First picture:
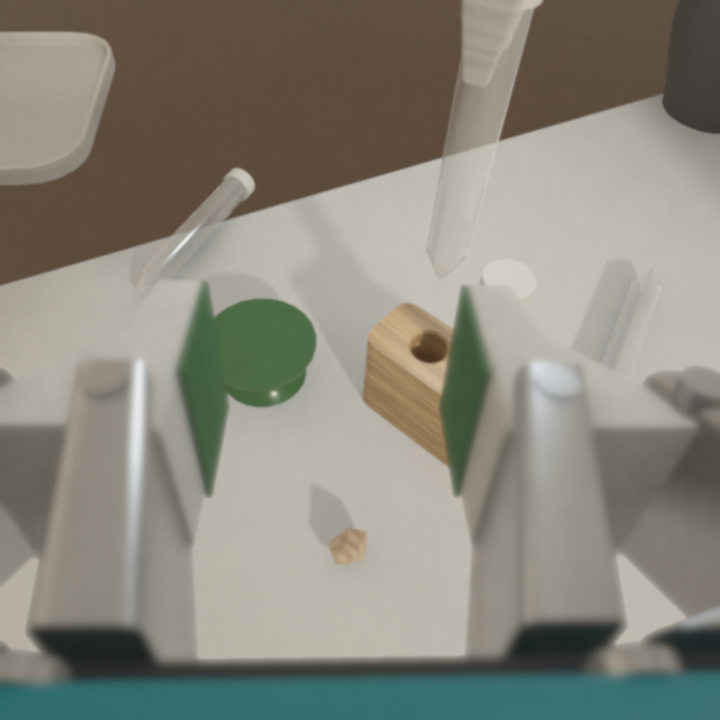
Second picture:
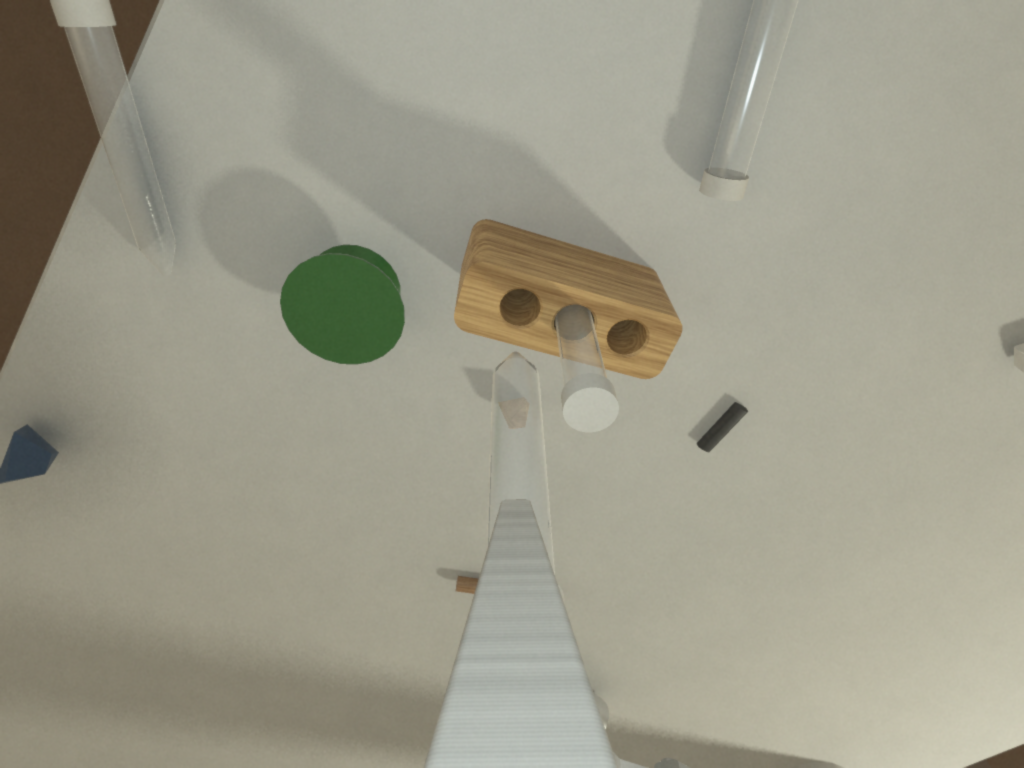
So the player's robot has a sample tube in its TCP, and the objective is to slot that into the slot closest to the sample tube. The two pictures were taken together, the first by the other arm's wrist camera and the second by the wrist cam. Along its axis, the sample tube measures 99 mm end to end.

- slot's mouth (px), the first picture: (429, 346)
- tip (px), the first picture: (441, 275)
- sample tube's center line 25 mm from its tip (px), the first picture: (453, 220)
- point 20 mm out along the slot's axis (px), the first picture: (436, 314)
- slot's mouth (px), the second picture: (520, 308)
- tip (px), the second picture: (515, 356)
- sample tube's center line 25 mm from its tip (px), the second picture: (516, 402)
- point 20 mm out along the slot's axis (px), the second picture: (521, 335)
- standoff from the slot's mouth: 37.7 mm
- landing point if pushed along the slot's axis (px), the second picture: (514, 303)
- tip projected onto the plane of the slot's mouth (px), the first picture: (426, 340)
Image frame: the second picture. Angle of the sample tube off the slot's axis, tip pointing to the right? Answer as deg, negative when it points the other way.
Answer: 0
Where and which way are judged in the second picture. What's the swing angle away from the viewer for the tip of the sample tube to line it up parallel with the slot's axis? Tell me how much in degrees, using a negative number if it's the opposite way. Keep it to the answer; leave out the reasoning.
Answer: 0
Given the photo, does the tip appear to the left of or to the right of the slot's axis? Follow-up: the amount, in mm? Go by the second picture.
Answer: 2.1 mm left
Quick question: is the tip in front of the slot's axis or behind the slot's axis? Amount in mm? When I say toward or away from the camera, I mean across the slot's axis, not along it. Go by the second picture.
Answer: 2.5 mm in front
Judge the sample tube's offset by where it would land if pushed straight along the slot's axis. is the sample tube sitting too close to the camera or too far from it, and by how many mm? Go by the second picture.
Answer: too close to the camera, 2.5 mm
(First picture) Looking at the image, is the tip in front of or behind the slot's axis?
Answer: behind
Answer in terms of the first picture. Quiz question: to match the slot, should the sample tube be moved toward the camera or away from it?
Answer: Toward it
